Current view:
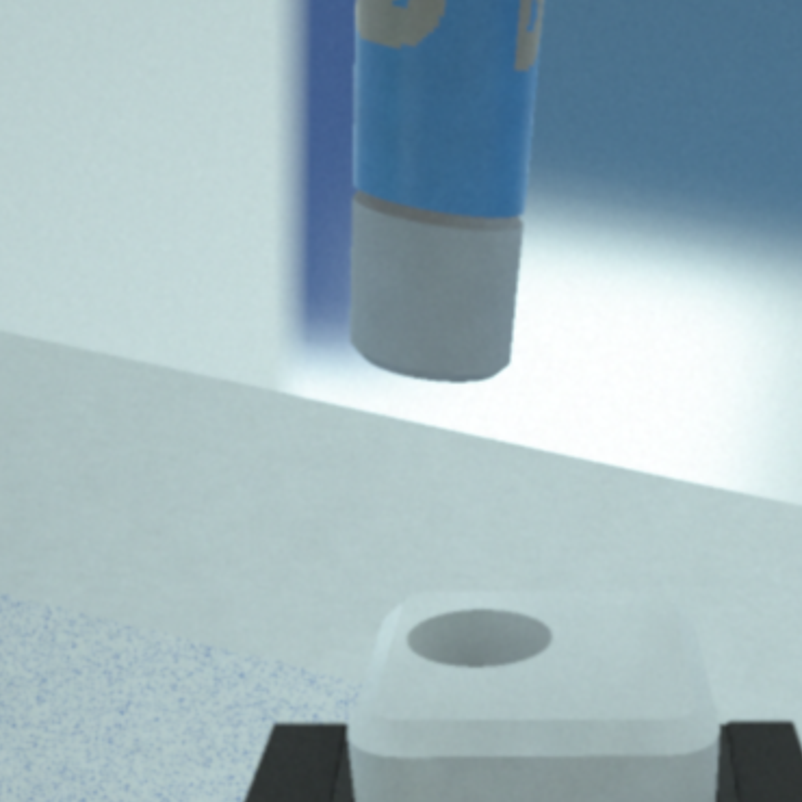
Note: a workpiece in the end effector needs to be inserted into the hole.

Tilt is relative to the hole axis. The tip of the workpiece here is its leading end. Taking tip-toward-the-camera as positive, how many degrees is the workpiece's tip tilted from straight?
-4 degrees
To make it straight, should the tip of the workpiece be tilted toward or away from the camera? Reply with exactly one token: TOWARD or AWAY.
TOWARD
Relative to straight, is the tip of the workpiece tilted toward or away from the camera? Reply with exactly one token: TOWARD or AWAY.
AWAY
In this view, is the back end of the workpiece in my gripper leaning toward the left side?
No
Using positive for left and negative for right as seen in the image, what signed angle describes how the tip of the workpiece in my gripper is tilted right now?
7°
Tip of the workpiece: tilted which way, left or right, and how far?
7° to the left
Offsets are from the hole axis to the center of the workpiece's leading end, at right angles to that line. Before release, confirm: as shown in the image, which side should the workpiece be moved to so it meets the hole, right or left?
Right
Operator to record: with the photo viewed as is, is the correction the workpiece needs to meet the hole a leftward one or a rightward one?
Rightward
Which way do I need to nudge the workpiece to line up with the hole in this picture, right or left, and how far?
Right, 3.0 mm
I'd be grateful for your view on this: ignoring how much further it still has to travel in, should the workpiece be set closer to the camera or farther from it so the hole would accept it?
farther
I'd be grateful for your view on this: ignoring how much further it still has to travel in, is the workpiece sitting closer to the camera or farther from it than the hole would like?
closer
